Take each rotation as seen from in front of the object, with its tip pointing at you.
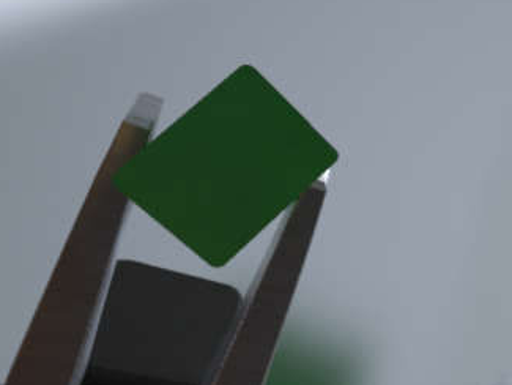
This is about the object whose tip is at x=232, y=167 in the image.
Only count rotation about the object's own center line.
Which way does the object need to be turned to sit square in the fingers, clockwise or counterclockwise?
counterclockwise
